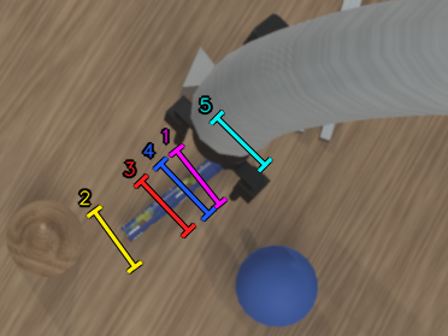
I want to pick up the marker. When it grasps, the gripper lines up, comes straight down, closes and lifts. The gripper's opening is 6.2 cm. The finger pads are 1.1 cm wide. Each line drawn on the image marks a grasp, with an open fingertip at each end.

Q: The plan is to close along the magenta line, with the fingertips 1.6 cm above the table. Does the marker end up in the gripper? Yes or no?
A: No
